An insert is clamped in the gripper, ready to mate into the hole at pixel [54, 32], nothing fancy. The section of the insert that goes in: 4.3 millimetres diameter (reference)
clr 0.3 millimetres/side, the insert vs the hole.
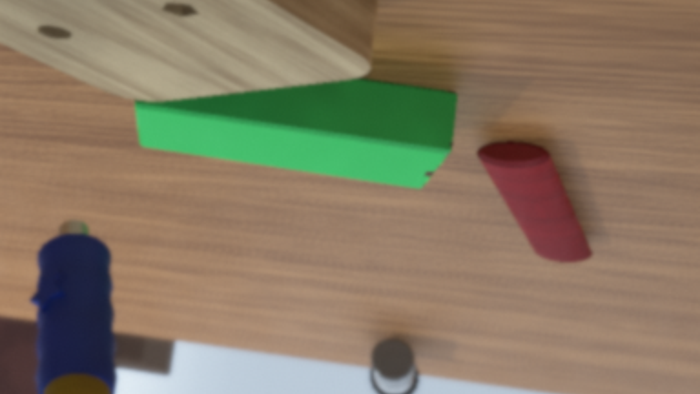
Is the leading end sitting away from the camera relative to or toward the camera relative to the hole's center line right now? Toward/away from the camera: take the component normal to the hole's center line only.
Away
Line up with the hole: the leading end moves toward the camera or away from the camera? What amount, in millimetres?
Toward, 4.4 mm
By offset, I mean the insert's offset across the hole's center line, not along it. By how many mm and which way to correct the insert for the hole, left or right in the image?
7.5 mm left
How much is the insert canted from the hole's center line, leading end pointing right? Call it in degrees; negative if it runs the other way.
-7.6
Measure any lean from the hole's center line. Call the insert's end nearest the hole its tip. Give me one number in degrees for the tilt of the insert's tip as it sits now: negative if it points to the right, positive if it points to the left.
+7.6°
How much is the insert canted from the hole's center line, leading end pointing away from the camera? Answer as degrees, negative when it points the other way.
34.0
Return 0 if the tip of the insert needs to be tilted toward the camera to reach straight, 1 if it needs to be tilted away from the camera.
0
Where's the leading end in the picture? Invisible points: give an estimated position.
(73, 230)
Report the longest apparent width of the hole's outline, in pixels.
36 px
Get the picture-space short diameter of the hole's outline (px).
12 px
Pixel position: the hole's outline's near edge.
(55, 26)
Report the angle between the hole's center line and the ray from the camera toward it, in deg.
71.1 deg
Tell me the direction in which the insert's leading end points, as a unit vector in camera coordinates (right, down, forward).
[-0.02, -0.67, 0.75]
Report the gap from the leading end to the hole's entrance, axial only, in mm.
25.7 mm
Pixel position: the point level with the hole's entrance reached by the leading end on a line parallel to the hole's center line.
(106, 52)
